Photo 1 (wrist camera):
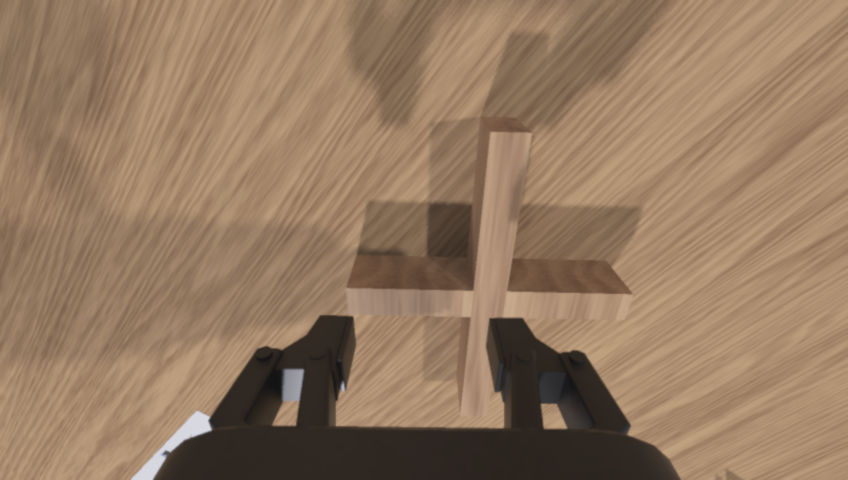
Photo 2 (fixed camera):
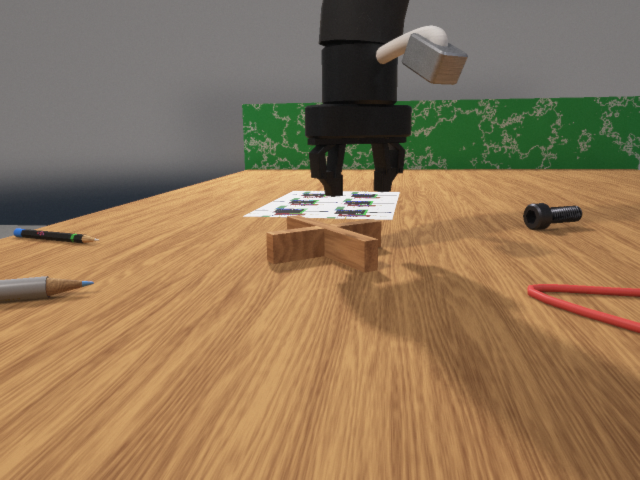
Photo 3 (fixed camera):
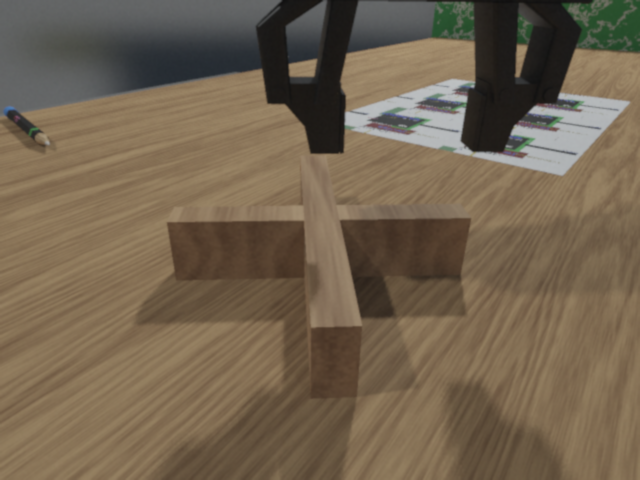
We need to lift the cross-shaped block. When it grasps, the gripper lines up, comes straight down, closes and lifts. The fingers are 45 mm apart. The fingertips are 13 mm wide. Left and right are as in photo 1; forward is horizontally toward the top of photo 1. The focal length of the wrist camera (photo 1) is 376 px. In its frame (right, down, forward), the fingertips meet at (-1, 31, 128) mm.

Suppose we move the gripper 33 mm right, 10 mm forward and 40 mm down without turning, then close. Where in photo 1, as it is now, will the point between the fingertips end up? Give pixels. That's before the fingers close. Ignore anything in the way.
(501, 248)

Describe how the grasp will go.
It's held firmly, and lifts cleanly.

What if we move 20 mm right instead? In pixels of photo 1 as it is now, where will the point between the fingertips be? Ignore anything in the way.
(480, 331)

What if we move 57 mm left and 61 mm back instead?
(285, 441)

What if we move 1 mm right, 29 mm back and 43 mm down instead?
(424, 315)

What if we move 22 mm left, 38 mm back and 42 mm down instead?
(378, 331)

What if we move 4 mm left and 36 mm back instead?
(411, 401)

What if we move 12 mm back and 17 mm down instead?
(421, 323)
